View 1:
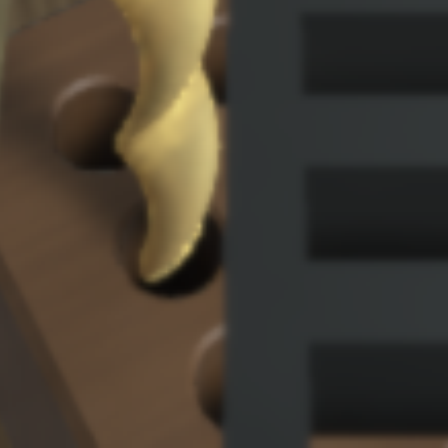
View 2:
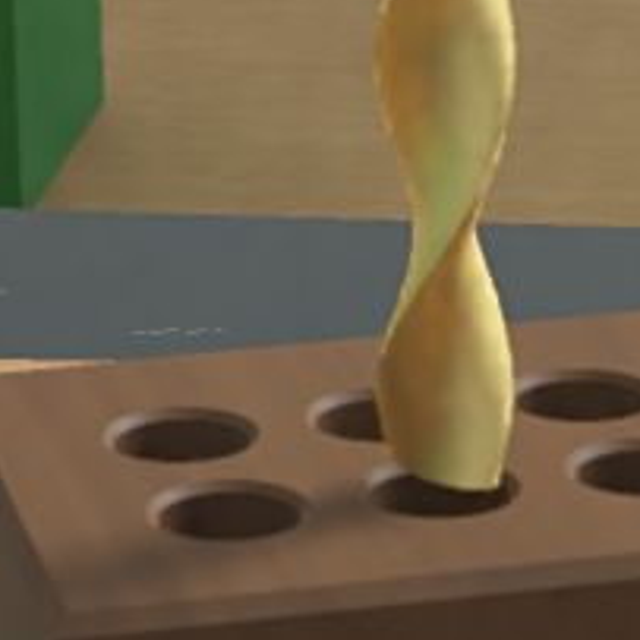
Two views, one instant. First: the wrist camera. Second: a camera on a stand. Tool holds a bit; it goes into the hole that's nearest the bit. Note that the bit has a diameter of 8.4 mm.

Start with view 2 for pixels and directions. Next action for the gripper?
It's lined up and straight, so slide it straight in.
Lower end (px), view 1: [171, 239]
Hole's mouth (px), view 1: [172, 244]
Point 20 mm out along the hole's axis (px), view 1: [165, 107]
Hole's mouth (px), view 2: [439, 487]
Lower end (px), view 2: [443, 469]
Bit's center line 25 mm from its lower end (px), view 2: [443, 79]
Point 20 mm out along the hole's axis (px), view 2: [439, 178]
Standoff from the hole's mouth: 1.2 mm
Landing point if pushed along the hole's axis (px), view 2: [444, 488]
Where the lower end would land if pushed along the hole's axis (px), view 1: [171, 247]
